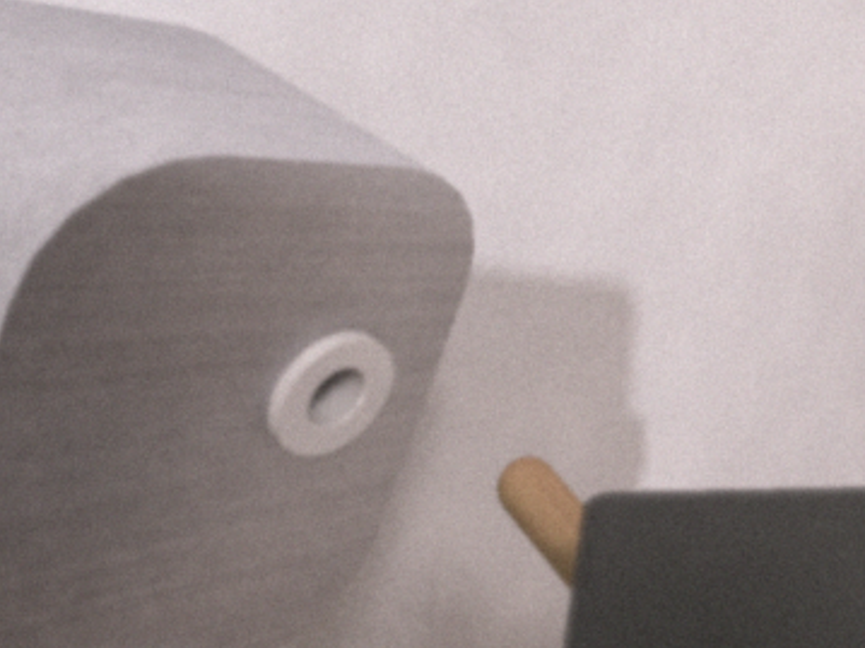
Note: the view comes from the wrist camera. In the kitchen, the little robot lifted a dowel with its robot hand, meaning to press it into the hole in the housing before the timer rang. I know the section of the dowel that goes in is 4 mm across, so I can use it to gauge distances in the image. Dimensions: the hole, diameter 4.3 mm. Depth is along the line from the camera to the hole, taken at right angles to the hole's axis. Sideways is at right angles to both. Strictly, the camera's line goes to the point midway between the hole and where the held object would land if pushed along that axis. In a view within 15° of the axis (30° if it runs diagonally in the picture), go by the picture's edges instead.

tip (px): [511, 468]
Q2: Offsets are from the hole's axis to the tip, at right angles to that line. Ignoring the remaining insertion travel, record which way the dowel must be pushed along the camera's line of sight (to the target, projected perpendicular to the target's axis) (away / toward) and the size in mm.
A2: Toward, 5 mm
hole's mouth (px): [338, 397]
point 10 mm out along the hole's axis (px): [429, 472]
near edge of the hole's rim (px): [321, 385]
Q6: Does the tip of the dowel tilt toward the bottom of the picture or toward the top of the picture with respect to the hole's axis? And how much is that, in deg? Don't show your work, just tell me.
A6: up, 9 degrees
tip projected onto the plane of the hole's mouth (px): [406, 386]
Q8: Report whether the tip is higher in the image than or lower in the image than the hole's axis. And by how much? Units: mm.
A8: higher, 3 mm
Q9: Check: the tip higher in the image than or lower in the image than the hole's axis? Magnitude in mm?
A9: higher, 3 mm
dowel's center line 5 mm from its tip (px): [552, 517]
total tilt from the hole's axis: 9 degrees
